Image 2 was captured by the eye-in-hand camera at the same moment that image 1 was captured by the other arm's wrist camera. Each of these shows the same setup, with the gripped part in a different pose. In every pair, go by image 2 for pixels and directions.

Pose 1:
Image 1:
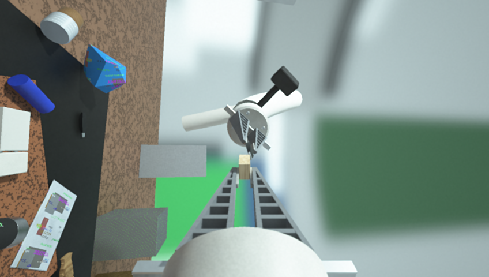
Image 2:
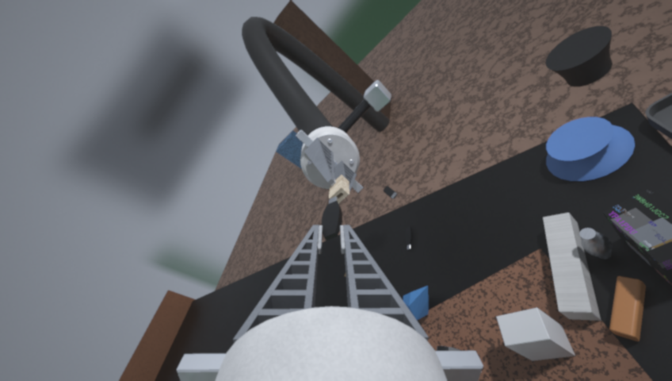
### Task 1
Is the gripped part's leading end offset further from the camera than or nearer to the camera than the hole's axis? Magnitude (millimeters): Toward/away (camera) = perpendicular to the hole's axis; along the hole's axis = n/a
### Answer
Nearer, 3.8 mm
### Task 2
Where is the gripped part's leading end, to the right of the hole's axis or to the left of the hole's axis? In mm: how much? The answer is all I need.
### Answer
Left, 4.1 mm
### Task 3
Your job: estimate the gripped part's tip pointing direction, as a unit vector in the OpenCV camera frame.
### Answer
[0.03, -0.45, 0.89]
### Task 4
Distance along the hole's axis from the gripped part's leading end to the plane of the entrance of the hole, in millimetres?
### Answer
10.9 mm

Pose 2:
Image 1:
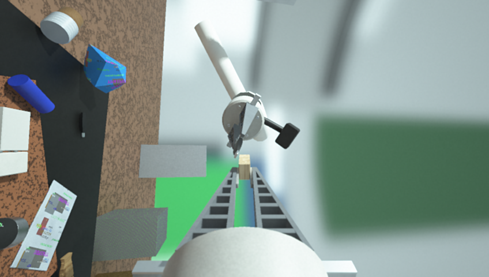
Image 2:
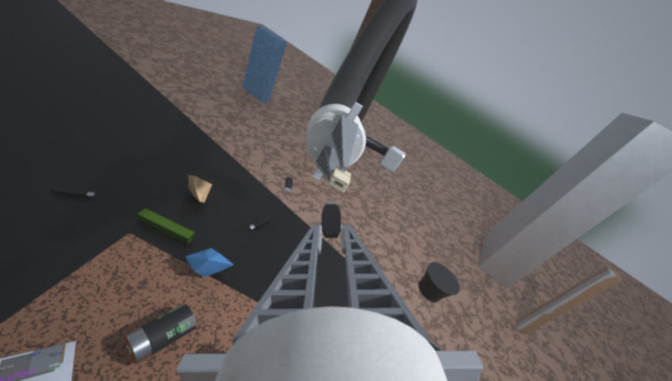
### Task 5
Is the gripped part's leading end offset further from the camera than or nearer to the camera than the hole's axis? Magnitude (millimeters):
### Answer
Further, 8.3 mm
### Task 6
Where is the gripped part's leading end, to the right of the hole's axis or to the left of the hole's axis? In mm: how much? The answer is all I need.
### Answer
Left, 1.9 mm
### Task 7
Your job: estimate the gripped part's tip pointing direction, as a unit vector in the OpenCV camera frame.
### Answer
[-0.02, -0.41, 0.91]
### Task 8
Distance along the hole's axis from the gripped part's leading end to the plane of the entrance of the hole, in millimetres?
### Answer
14.9 mm
